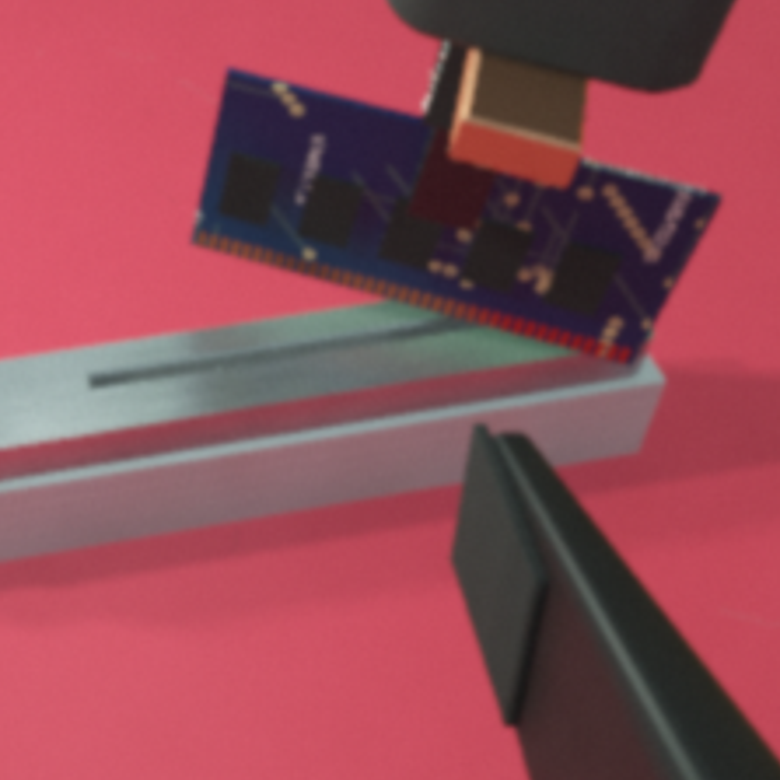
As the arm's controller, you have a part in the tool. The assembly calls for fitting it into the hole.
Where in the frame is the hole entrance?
(312, 345)

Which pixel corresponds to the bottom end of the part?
(406, 301)

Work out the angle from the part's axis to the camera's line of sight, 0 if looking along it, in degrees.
46°

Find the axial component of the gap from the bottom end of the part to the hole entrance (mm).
6.3 mm

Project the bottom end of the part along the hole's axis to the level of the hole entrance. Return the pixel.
(401, 327)

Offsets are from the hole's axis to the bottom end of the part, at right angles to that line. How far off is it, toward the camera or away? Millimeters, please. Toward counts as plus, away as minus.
-8.5 mm

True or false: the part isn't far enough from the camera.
False

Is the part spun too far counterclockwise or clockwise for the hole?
Clockwise

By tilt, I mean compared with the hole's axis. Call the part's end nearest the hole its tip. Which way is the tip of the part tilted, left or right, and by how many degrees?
Left, 6 degrees

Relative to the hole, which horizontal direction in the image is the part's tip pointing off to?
Left

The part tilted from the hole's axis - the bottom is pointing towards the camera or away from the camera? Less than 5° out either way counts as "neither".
neither

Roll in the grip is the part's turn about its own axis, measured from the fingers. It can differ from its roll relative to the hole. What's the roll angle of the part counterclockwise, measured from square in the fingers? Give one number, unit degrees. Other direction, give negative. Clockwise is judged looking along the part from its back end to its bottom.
0
